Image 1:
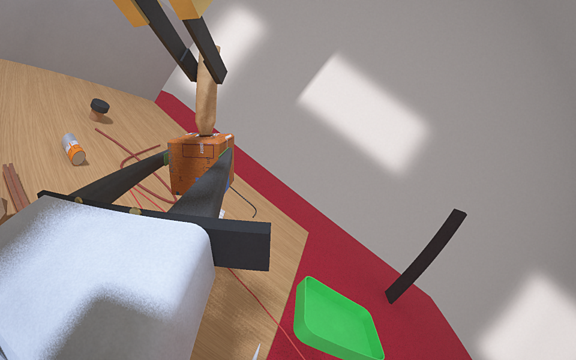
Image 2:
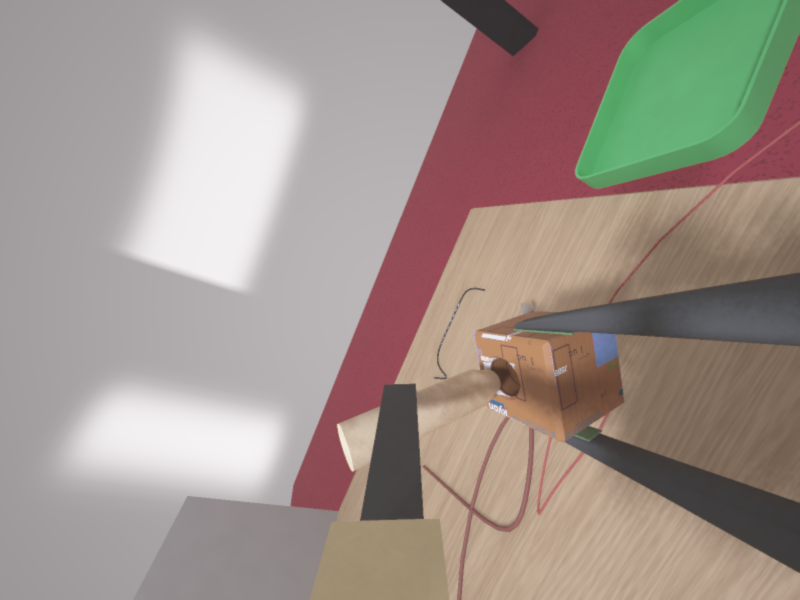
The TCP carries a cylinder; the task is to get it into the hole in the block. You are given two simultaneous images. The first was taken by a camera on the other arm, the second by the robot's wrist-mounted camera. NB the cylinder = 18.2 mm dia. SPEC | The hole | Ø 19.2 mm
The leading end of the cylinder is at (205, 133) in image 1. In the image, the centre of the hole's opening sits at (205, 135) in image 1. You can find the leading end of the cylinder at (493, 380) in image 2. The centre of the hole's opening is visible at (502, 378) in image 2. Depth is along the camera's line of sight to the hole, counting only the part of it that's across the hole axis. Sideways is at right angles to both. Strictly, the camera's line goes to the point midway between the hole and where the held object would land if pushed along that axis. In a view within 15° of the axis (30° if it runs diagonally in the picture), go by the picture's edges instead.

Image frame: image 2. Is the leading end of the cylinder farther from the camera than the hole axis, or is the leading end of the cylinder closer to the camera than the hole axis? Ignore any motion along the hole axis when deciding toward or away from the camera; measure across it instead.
farther
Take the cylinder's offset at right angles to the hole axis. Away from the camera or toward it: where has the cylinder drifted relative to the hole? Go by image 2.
Away from it
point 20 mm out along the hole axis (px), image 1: (205, 111)
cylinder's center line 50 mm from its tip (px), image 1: (207, 76)
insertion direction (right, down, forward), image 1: [-0.07, 0.94, 0.32]
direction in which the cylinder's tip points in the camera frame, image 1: [-0.07, 0.94, 0.32]
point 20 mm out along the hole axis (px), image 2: (469, 393)
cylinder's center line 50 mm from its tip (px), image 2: (404, 420)
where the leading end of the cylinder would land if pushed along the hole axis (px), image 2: (493, 379)
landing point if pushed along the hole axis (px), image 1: (205, 134)
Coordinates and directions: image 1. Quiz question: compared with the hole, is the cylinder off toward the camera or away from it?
Away from it
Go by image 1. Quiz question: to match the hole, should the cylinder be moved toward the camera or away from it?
Toward it
